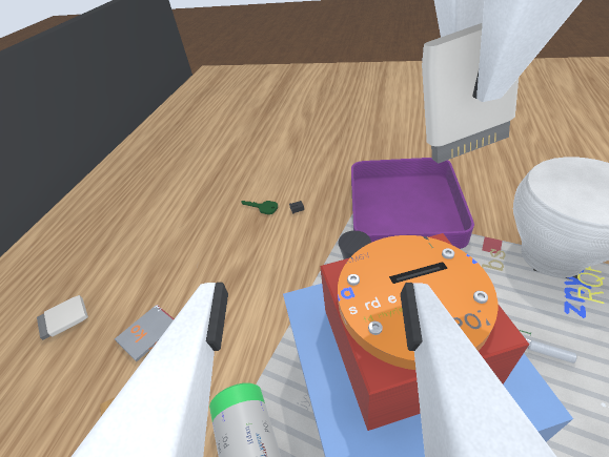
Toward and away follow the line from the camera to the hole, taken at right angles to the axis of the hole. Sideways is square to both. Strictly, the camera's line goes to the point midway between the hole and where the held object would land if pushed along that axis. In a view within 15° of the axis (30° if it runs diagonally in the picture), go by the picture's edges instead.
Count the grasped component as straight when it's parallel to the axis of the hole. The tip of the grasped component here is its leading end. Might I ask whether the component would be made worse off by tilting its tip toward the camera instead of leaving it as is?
Yes
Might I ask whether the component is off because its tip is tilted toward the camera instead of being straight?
Yes
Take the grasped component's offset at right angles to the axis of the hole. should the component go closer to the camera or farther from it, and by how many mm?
closer to the camera, 8.4 mm
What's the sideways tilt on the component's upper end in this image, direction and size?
Left, 11°
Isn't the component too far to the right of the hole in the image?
Yes
